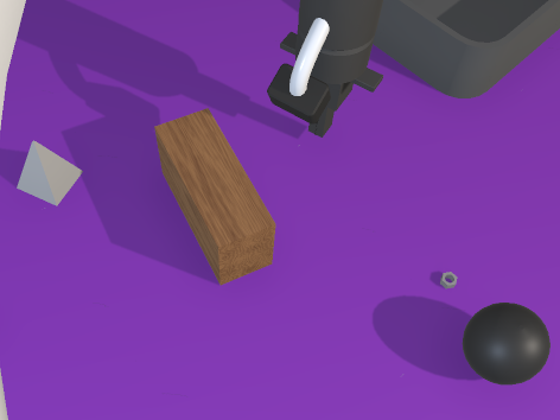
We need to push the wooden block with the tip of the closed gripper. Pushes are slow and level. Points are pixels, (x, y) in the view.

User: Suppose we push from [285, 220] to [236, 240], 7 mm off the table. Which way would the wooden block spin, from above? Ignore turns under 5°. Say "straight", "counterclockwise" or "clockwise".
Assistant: clockwise
